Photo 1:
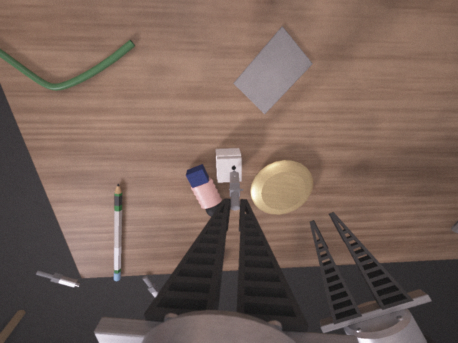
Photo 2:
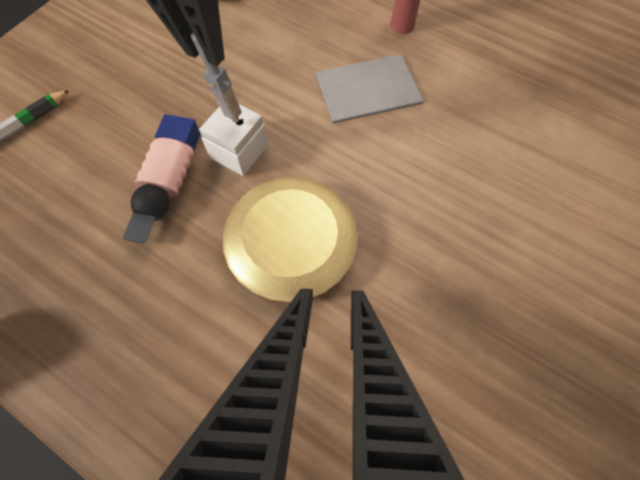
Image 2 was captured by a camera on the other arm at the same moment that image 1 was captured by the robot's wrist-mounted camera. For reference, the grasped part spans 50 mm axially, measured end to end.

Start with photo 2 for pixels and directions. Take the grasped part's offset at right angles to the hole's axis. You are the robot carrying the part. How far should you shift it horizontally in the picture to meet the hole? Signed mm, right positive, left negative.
+1.6 mm
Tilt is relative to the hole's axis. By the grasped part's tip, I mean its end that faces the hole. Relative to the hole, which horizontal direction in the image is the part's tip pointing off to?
Right
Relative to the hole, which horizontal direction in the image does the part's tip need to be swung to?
Left
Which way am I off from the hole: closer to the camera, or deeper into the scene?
Closer to the camera.
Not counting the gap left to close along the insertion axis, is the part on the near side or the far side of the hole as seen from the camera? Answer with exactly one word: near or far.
near
